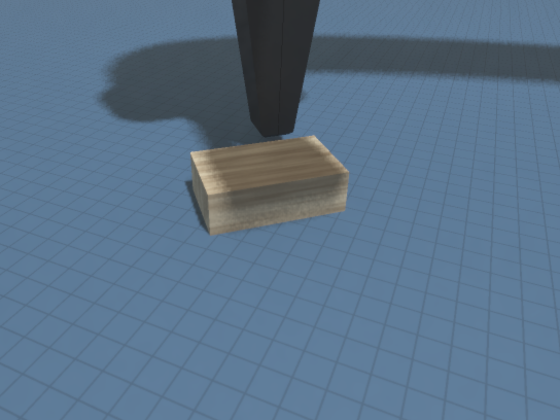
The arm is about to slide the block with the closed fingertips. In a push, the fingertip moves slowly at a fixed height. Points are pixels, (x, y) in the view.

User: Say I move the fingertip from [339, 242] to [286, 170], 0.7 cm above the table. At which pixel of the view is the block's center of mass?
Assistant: [266, 181]

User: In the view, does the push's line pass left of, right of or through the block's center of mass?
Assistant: Right of it

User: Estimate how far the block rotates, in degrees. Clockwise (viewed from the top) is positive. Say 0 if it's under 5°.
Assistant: -26
